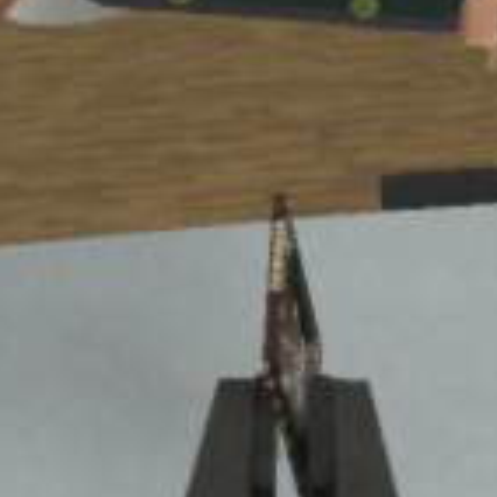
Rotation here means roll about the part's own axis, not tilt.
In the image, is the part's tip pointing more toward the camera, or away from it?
away
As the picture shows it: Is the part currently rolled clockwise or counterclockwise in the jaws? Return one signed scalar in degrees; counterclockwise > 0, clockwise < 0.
13
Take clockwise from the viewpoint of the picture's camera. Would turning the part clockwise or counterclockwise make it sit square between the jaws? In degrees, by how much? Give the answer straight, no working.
clockwise, 13 degrees
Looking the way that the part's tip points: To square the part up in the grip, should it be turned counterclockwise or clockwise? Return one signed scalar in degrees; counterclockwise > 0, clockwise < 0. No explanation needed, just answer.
-13
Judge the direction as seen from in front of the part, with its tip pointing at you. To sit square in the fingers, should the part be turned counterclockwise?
yes
